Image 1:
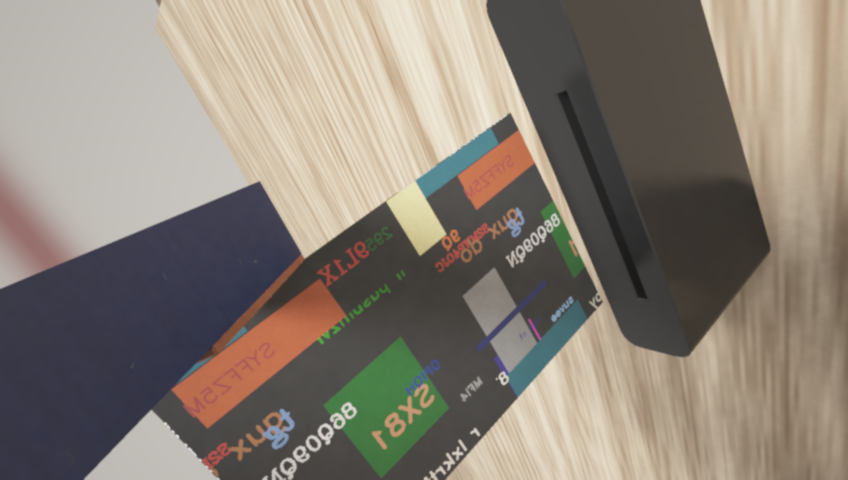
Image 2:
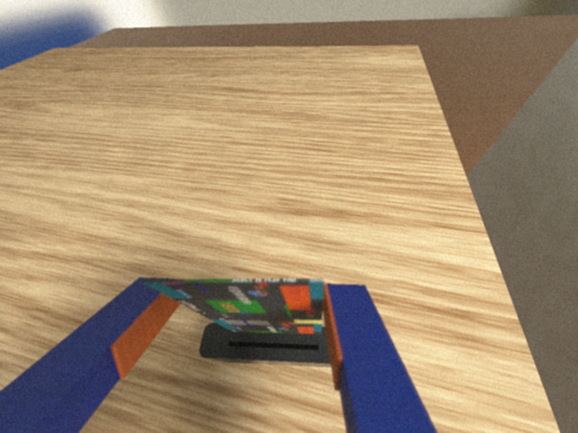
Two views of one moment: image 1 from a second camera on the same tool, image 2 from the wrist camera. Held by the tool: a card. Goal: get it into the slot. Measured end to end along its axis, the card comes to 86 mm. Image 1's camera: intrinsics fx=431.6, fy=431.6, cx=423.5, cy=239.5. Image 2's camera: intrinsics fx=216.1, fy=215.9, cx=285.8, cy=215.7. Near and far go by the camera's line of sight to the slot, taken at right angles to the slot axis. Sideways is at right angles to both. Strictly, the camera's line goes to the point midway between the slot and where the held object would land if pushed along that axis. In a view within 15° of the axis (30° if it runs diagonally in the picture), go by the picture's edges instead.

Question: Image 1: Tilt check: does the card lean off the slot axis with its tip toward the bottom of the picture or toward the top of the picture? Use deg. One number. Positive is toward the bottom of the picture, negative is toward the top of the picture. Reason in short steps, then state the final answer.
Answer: Tip at (559, 214)
50 mm back along its center line: (406, 355)
If it were straight, that would be at (399, 344)
The difference has a component of 12.1 px toward the bottom of the picture
At about 5.21 px/mm, that's 12.1 / 5.21 = 2.3 mm
Its tail end leans asin(2.3 / 50) = 3° that way, so its tip points toward the top of the picture
So: -3

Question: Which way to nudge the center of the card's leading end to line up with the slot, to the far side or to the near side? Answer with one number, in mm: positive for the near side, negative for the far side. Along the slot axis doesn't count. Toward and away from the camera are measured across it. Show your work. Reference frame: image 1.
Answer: Tip at (559, 214), slot at (604, 204)
Gap along the axis ≈ 8.4 mm
Pushed straight in, it lands at (580, 197)
Its miss has a component of 12.9 px to the far side
Scale that way ≈ 3.01 px/mm
Offset = 12.9 / 3.01 = 4.3 mm
So: 4.3
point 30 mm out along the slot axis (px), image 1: (521, 275)
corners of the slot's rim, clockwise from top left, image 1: (556, 95), (565, 91), (647, 300), (637, 298)
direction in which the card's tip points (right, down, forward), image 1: [0.72, -0.57, 0.39]
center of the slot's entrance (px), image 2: (272, 345)
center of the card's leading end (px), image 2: (275, 331)
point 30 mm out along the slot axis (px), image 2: (265, 338)
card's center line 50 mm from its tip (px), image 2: (256, 311)
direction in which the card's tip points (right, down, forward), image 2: [0.12, 0.60, 0.79]
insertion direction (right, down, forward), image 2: [0.07, 0.60, 0.80]
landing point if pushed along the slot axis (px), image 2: (277, 334)
